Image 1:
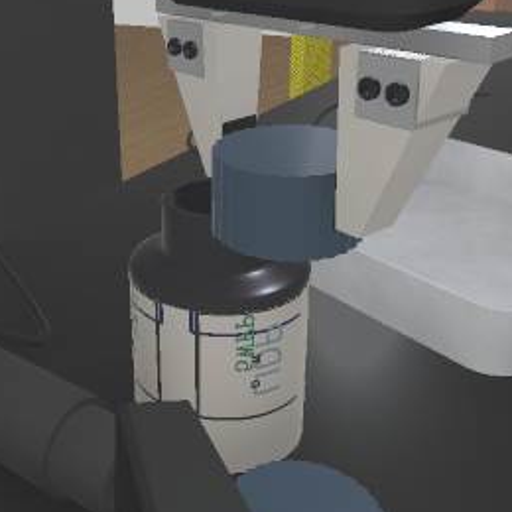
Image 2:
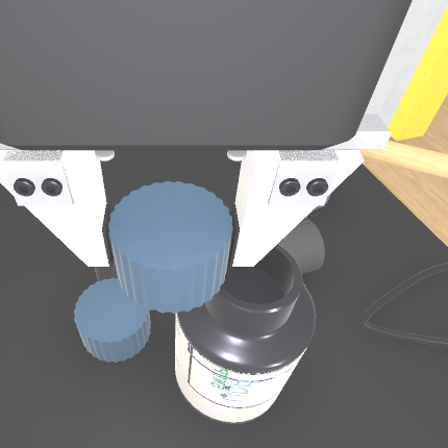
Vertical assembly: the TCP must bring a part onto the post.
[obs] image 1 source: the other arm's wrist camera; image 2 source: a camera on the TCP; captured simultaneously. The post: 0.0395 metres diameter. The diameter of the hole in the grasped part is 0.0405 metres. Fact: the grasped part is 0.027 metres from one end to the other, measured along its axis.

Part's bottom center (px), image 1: x=285, y=228
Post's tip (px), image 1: x=217, y=196
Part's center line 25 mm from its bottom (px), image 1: x=288, y=153
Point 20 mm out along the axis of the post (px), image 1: x=217, y=142
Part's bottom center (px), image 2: x=171, y=265
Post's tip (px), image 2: x=254, y=270
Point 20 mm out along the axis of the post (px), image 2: x=263, y=238
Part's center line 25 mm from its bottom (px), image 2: x=170, y=224
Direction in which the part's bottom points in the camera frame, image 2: [0.02, 0.67, 0.75]
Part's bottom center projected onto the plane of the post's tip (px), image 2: x=171, y=266
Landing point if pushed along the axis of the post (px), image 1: x=285, y=229

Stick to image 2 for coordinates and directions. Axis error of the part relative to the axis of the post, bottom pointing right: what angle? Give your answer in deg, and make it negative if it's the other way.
1

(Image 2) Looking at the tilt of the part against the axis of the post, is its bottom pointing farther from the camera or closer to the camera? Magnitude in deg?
0°

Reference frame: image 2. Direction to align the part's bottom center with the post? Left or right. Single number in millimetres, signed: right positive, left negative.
34.0

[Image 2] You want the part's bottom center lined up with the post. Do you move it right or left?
Right
